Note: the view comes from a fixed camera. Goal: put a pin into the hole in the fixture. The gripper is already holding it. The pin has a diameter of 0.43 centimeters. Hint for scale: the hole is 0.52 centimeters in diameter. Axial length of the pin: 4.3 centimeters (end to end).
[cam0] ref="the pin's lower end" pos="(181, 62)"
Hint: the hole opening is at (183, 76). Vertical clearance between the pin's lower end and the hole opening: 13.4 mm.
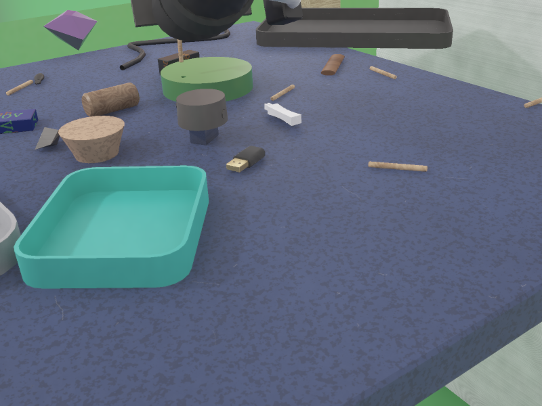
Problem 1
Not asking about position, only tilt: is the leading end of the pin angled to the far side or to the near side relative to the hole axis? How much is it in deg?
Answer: Unclear from this view: somewhere between 34° to the near side and 4° to the far side. A closer look or another angle would help.
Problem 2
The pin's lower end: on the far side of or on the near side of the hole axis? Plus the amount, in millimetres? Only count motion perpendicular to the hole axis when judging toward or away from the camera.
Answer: Unclear from this view: somewhere between 1.0 mm to the far side and 15.0 mm to the far side. A closer look or another angle would help.
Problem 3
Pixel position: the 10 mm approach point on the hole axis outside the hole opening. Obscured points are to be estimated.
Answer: (182, 66)
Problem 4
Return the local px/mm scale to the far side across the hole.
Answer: 0.3
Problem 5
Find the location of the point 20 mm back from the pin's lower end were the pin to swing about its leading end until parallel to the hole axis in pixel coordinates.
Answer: (179, 42)
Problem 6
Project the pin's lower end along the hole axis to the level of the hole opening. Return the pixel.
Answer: (183, 75)
